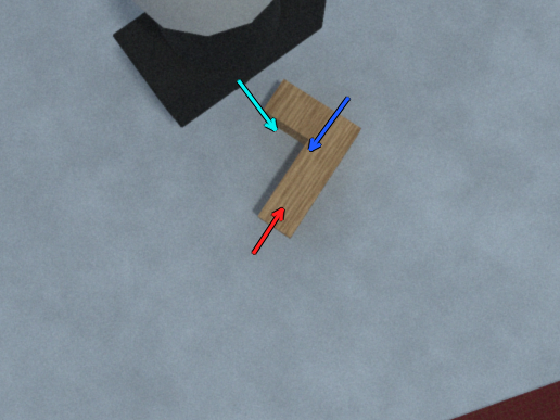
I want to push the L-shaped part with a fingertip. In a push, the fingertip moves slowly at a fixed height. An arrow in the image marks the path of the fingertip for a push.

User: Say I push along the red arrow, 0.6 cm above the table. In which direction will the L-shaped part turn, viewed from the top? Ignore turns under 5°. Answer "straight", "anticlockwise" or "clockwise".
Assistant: straight
